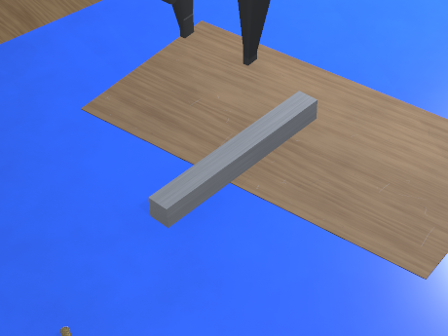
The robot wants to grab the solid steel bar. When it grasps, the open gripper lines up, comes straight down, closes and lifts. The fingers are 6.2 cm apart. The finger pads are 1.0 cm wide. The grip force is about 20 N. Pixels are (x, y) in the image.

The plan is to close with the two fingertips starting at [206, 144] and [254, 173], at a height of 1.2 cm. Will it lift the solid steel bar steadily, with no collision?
Yes.
